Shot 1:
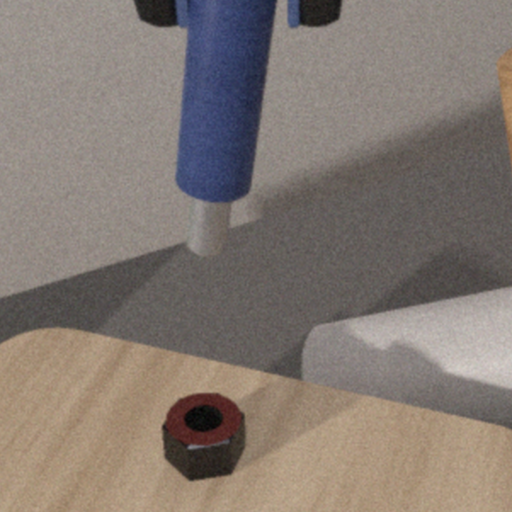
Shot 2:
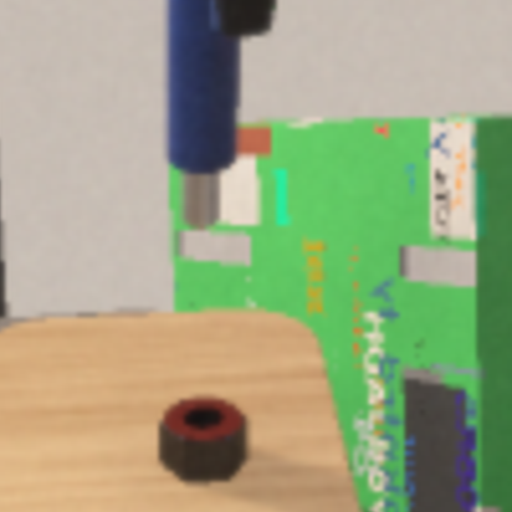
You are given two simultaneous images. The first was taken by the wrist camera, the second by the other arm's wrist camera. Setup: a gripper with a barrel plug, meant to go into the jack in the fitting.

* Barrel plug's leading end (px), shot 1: [206, 248]
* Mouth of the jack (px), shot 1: [203, 418]
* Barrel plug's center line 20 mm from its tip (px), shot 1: [220, 120]
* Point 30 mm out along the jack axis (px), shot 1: [195, 266]
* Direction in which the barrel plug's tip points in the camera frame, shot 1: [-0.17, 0.77, 0.62]
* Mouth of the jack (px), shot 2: [203, 418]
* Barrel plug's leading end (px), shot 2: [200, 221]
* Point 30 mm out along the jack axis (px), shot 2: [201, 238]
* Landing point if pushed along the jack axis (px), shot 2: [203, 424]
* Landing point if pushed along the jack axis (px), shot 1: [213, 421]
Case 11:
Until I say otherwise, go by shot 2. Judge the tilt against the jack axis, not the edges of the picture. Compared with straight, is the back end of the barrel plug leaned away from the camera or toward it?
Toward the camera
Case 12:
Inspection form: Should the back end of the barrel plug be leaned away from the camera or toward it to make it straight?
The back end should be leaned 7° away from the camera.
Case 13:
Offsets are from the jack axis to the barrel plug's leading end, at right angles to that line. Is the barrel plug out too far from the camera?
No
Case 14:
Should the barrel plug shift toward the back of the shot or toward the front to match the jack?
Toward the back
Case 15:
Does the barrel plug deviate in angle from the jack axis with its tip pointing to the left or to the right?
Left
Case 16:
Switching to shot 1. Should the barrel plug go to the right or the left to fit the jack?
It should go to the left.
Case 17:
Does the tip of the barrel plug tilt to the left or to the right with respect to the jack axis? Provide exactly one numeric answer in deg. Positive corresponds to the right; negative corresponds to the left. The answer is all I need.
-7
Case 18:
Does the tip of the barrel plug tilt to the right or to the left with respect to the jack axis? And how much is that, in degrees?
7 deg left
